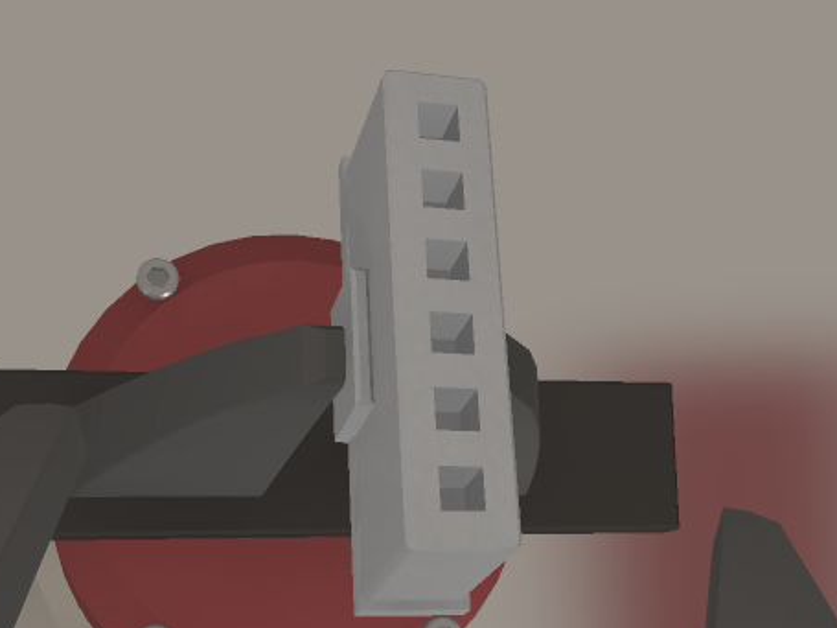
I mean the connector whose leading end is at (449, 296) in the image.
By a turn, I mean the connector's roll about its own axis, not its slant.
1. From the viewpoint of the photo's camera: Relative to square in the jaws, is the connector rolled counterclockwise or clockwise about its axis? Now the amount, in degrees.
1° clockwise
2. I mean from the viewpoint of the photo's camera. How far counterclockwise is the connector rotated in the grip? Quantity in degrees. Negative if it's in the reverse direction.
-1
